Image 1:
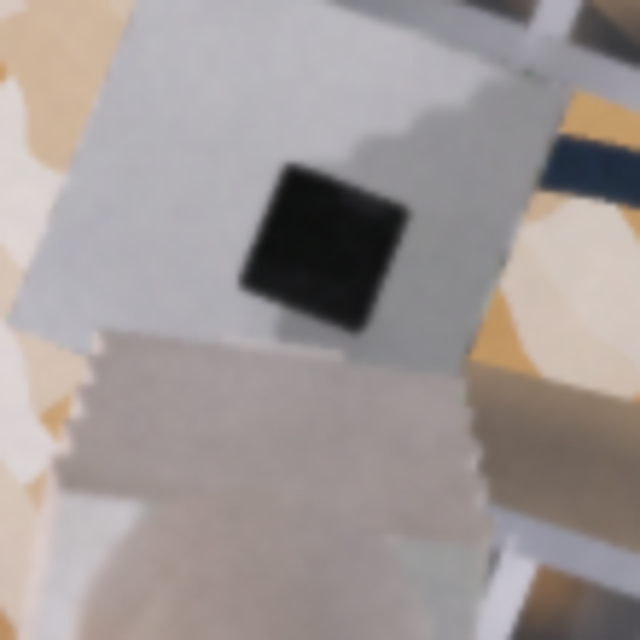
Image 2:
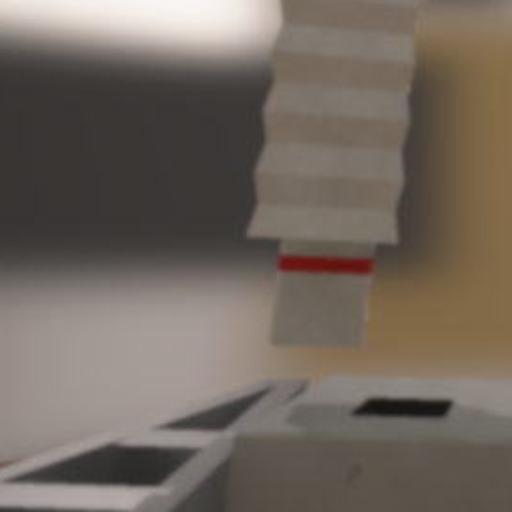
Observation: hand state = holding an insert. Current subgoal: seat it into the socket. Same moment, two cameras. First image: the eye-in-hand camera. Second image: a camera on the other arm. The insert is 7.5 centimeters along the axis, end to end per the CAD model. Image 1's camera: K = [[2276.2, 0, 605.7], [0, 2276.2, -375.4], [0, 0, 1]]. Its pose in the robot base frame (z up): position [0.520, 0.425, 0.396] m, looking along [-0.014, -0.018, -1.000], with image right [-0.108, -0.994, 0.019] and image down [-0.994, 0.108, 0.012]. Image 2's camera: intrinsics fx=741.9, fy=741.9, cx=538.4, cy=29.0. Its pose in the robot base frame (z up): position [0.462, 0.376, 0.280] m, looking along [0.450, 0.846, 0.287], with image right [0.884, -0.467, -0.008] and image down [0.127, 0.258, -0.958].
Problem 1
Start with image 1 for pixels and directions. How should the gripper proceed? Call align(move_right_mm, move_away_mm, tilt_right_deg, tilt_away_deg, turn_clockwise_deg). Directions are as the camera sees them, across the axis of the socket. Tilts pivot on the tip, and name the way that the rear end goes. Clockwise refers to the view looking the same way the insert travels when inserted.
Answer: align(0.0, -7.8, -5, 2, 12)
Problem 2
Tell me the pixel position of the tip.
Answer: [268, 409]
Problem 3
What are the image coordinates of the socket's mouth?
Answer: [324, 248]
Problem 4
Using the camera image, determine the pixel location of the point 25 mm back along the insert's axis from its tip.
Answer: [253, 594]
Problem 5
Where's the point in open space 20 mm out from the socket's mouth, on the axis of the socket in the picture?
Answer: [287, 354]
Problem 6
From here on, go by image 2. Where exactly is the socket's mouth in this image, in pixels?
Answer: [404, 407]
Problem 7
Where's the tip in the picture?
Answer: [319, 337]
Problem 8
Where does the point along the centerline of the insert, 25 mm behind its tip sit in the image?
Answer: [352, 54]
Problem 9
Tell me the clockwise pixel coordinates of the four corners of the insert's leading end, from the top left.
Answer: [280, 328], [365, 330], [362, 348], [267, 346]
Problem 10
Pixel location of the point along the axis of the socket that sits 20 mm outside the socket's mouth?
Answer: [421, 169]
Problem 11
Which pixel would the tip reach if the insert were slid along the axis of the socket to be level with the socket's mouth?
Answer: [312, 405]
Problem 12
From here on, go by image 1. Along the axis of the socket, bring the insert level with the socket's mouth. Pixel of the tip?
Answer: [278, 378]
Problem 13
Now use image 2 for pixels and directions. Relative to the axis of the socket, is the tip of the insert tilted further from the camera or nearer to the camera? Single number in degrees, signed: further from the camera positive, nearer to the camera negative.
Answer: 5
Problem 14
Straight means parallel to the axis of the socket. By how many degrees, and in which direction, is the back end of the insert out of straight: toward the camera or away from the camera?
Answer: 5°, toward the camera
